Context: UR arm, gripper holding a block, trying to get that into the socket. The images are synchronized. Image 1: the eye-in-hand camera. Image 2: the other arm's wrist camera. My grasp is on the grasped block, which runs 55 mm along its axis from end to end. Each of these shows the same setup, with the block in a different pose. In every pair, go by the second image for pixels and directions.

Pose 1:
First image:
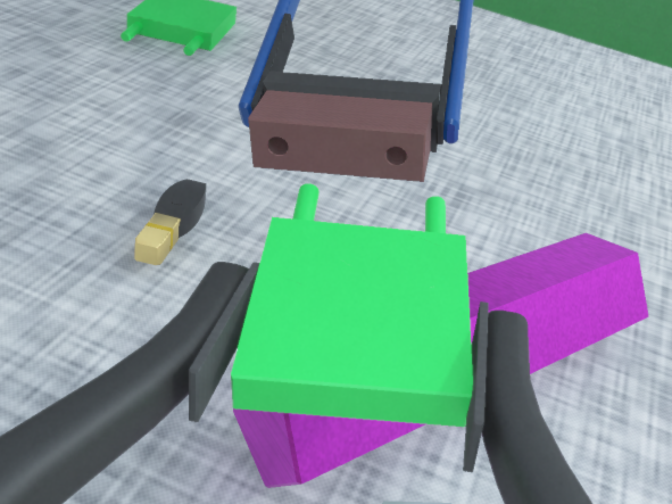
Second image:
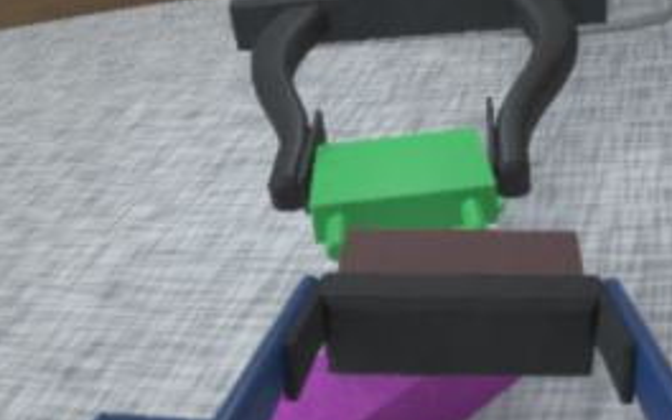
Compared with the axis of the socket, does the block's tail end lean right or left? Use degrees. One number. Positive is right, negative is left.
-5
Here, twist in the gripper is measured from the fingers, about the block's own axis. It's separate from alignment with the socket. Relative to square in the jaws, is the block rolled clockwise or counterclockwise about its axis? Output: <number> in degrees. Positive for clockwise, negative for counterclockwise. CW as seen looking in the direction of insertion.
0

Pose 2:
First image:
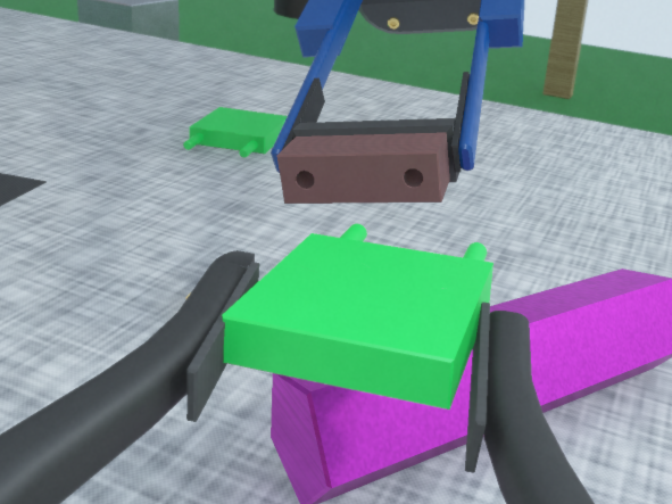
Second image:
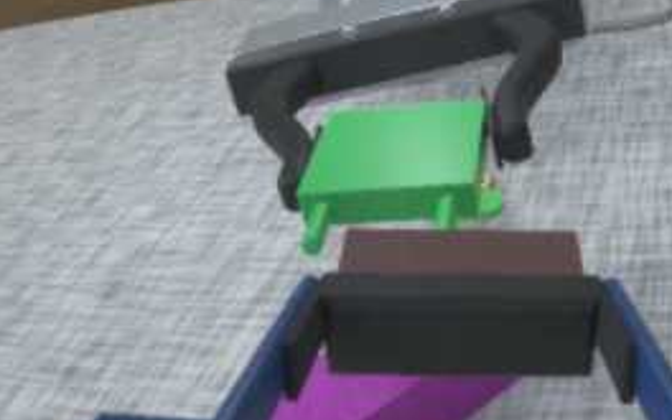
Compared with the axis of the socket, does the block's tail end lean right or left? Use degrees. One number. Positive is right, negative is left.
4
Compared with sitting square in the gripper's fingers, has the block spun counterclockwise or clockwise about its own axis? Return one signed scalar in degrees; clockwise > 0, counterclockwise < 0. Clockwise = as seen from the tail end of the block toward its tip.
-5

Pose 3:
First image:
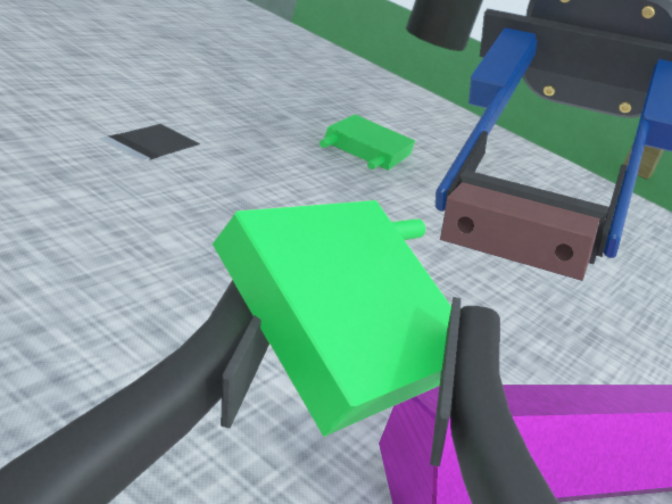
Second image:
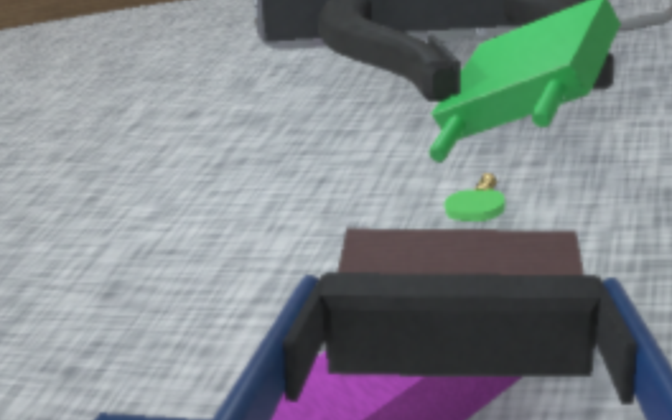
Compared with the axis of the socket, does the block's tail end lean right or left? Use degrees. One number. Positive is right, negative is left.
19
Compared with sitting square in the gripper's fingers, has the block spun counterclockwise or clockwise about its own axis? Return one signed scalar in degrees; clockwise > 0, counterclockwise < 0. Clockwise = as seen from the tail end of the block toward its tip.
36
